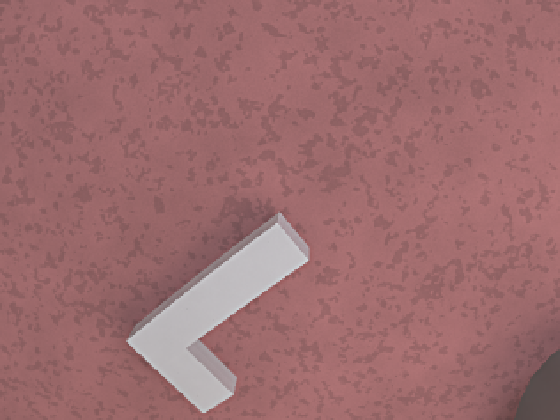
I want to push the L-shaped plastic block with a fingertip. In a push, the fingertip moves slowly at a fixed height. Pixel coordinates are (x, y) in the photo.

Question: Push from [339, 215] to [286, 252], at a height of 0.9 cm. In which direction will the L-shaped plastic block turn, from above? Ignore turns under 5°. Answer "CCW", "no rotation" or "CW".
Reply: no rotation
